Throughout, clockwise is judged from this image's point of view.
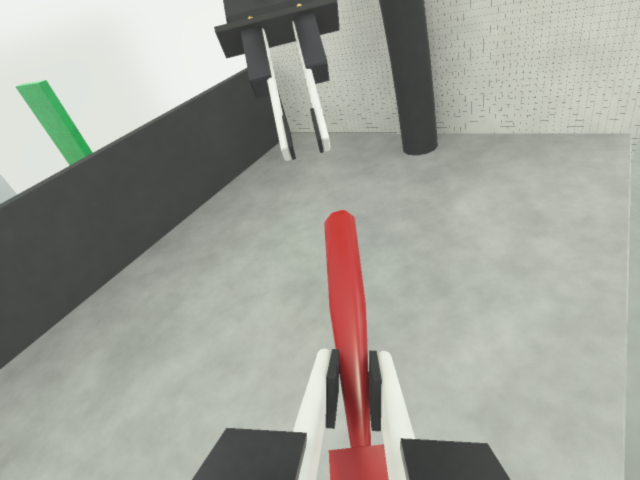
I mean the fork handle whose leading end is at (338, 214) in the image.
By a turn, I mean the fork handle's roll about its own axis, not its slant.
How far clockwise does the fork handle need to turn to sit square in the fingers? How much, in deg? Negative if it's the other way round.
15
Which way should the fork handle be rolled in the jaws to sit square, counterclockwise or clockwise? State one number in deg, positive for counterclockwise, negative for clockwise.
-15
